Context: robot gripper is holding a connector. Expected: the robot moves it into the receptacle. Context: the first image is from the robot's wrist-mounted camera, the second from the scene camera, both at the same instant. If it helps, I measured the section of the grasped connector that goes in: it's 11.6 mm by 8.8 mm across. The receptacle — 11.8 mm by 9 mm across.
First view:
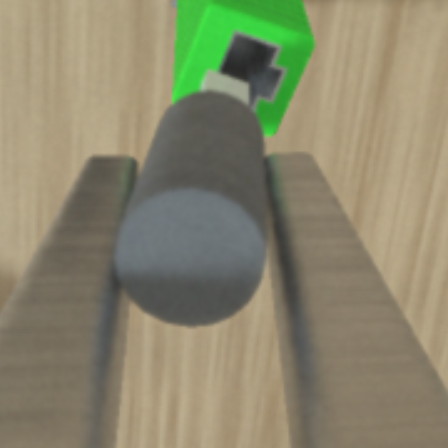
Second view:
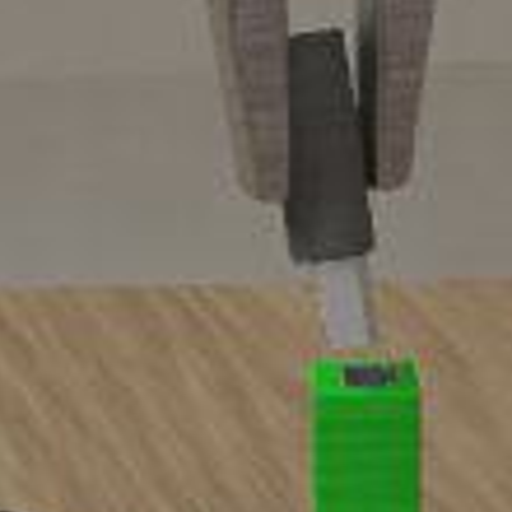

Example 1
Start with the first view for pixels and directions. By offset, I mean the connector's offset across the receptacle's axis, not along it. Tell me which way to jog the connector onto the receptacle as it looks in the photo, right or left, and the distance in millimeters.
Right, 5 millimeters
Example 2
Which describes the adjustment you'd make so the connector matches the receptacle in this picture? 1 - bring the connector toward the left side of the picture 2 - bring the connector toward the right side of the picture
2
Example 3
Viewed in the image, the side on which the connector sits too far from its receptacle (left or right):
Left
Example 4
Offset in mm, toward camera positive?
-3 mm
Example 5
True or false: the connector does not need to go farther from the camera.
True
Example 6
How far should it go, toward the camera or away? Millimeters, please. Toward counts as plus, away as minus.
+3 mm
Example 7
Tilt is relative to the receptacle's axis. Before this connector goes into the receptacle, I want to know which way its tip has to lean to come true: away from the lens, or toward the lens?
Toward the lens
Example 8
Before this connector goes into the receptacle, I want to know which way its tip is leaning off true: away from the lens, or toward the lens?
Away from the lens
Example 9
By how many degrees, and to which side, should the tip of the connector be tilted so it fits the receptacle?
3° to the left
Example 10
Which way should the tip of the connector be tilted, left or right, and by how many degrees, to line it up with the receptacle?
Left, 3 degrees
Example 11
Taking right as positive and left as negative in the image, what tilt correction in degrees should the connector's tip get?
-3°
